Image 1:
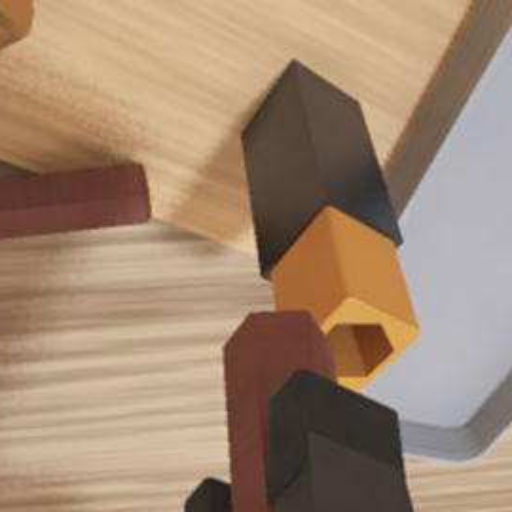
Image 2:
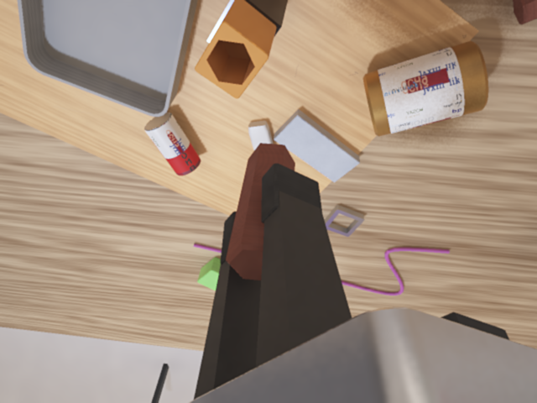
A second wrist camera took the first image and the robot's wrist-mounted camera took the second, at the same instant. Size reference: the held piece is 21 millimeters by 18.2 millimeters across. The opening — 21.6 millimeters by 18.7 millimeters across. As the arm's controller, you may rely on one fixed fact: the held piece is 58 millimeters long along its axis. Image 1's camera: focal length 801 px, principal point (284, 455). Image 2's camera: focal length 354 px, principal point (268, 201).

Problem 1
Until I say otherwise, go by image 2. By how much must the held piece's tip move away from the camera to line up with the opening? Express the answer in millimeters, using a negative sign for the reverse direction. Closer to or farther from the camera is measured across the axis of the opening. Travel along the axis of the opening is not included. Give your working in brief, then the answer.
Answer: Image 2: tip at (271, 159), opening at (230, 63)
Image 1: tip at (276, 340), opening at (352, 351)
Let g be the gap along the axis, d the offset away from image 2's camera, and s the offset to the right in image 2
s ≈ 28.5 mm
In image 2 it looks 28.1 mm out along the axis: 0.45 g + 0.88 d - 0.17 s = 28.1
In image 1 it looks -5.3 mm out along the axis: 0.73 g - 0.6 d - 0.32 s = -5.3
Solving: g = 25.3 mm, d = 24.5 mm
=> -24.5
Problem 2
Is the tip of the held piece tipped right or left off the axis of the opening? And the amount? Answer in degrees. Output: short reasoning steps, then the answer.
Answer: Tip at (271, 159)
50 mm back along its center line: (259, 246)
If it were straight, that would be at (256, 248)
The difference has a component of 1.7 px right
At about 2.88 px/mm, that's 1.7 / 2.88 = 0.6 mm
Its back end leans asin(0.6 / 50) = 1° that way, so its tip points left
=> 1 deg left
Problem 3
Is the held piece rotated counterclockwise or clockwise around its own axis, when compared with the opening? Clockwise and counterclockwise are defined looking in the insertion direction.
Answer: counterclockwise
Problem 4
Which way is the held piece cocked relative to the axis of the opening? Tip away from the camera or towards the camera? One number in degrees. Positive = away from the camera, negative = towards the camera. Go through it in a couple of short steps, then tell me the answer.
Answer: Tip at (271, 159)
50 mm back along its center line: (259, 246)
If it were straight, that would be at (256, 248)
The difference has a component of 2.9 px towards the camera
At about 1.8 px/mm, that's 2.9 / 1.8 = 1.6 mm
Its back end leans asin(1.6 / 50) = 2° that way, so its tip points away from the camera
=> 2
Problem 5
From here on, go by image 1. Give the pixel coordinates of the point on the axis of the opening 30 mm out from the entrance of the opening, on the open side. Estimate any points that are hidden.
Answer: (373, 447)
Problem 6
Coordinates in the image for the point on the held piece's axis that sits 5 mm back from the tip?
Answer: (278, 360)
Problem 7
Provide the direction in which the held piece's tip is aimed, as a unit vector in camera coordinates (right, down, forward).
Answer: [-0.09, -0.81, 0.58]
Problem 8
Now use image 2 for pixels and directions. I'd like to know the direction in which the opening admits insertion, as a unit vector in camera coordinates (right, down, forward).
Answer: [0.11, -0.70, 0.70]
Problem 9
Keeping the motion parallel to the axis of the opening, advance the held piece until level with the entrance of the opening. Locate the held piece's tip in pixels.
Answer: (277, 127)
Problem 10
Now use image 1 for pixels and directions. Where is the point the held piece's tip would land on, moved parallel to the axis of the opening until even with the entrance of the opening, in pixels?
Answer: (264, 255)
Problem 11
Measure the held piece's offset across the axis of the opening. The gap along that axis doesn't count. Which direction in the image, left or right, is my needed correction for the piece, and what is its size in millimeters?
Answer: Right, 15.5 mm
